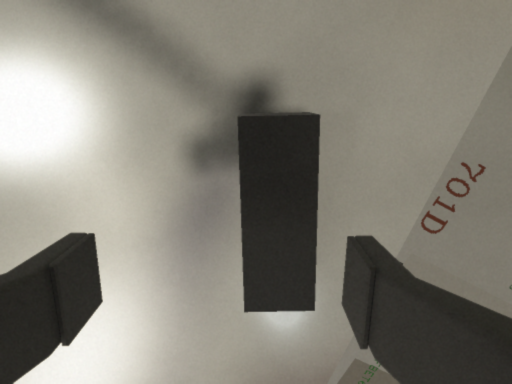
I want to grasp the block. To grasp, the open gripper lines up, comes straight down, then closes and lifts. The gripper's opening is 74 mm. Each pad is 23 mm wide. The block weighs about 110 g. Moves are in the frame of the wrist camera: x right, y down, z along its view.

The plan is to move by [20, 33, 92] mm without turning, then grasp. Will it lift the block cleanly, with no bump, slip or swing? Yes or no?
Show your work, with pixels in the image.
Open fingertips: [207, 290] and [336, 291]
Their height above the table: 17 mm
Way in: clear.
The fingers overlap it by 17 mm from their tips.
Width at the pads: 36 mm
Once gripped, the pads press on it head-on.
Weight: about 110 g
Center of mass: [277, 210], 46 mm horizontally from the middle of where it's gripped
The pads can hold that.
Answer: Yes
